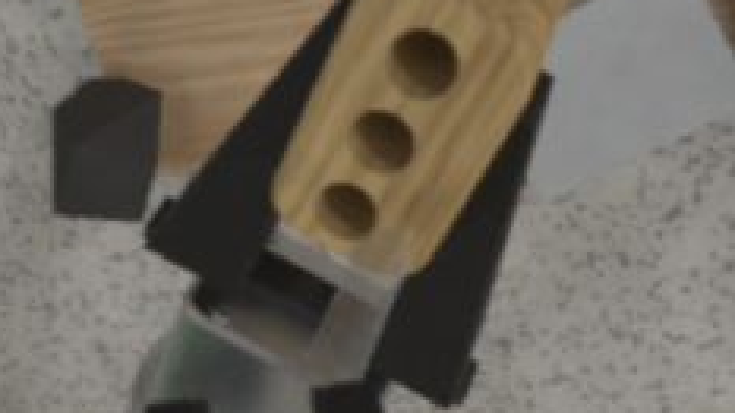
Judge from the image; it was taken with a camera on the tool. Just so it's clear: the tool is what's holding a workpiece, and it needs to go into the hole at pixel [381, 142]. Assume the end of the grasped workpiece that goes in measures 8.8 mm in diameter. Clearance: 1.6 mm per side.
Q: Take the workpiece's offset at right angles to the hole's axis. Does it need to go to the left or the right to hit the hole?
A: left

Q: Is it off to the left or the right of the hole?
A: right

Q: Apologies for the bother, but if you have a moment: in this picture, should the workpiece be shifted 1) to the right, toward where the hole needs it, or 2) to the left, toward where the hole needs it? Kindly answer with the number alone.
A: 2

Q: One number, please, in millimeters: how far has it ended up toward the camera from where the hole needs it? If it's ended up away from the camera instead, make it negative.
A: -12 mm

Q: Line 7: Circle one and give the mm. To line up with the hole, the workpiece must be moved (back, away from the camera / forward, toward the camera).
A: Forward, toward the camera, 12 mm

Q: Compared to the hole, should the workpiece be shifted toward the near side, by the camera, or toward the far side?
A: Toward the near side, 12 mm.
